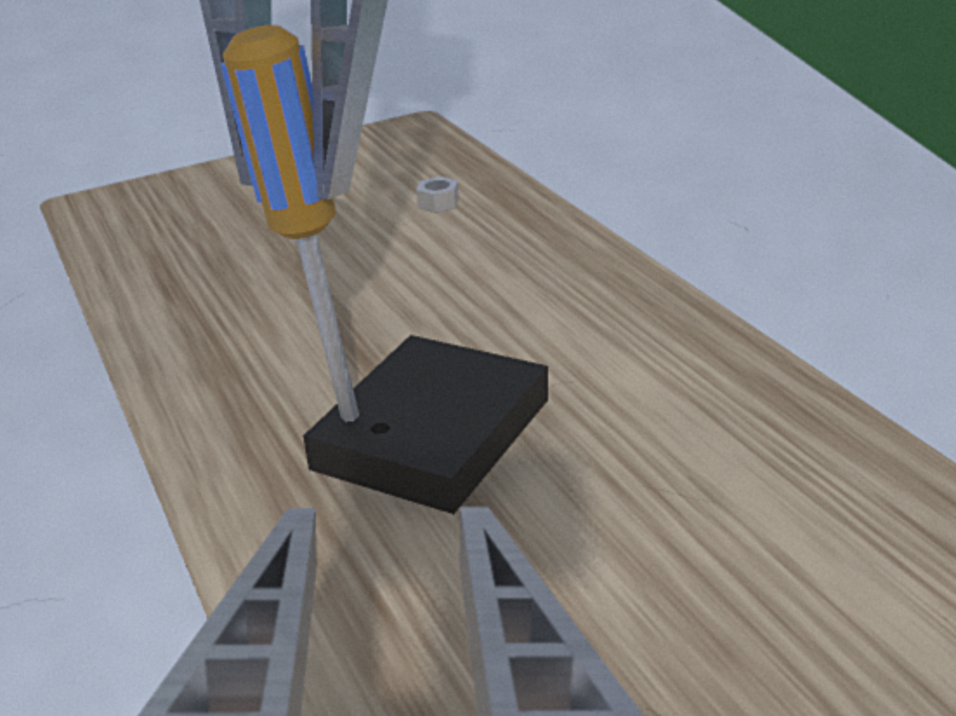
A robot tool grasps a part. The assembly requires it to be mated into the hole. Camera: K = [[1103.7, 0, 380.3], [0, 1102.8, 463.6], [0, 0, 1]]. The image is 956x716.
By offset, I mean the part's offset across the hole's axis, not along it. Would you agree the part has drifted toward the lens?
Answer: No
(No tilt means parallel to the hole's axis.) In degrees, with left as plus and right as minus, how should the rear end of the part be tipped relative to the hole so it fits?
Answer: -5°
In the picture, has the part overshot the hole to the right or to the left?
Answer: It has overshot to the left.
